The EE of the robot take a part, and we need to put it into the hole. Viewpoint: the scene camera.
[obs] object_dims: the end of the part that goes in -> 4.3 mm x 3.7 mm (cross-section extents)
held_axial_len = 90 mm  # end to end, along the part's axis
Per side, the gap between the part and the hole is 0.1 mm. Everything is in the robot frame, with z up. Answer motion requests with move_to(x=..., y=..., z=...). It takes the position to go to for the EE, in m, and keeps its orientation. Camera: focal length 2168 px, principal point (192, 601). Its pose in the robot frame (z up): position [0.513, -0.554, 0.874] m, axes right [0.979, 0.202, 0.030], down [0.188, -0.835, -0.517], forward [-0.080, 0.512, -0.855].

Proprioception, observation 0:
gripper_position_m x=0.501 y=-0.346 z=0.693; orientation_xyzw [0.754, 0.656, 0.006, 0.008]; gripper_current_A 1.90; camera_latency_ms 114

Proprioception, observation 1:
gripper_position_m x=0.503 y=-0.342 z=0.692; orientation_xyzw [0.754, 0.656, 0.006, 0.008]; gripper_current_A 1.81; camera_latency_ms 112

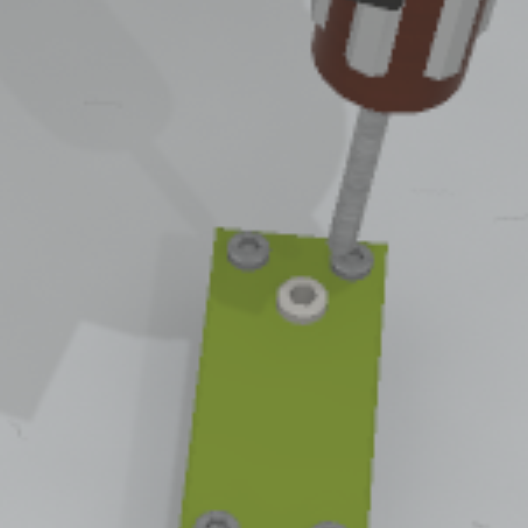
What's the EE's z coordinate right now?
0.692 m

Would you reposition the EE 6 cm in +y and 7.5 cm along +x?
move_to(x=0.578, y=-0.282, z=0.692)
